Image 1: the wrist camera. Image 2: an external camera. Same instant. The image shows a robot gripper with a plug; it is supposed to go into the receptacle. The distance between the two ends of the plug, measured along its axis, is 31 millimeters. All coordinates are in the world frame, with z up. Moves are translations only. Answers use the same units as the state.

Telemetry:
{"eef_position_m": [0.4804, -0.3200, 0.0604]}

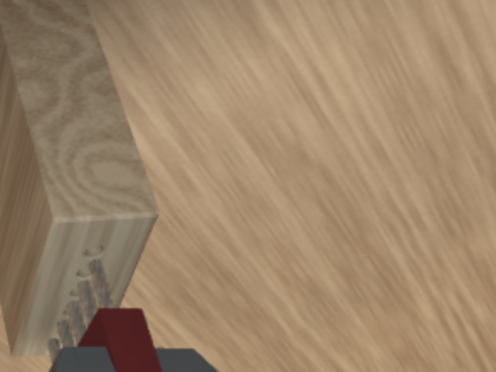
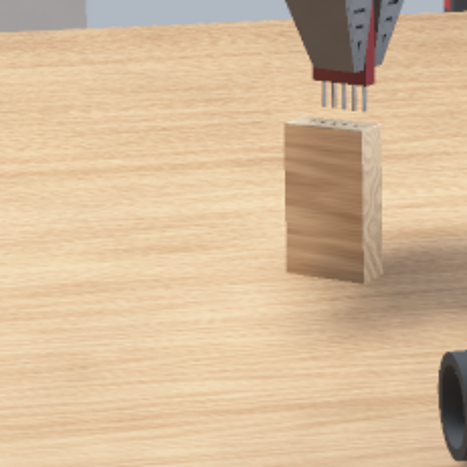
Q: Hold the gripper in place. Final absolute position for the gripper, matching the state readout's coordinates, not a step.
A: [0.4804, -0.3200, 0.0604]
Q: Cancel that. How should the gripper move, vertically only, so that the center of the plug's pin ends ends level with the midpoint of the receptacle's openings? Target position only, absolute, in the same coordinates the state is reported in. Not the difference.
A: [0.4804, -0.3200, 0.0565]
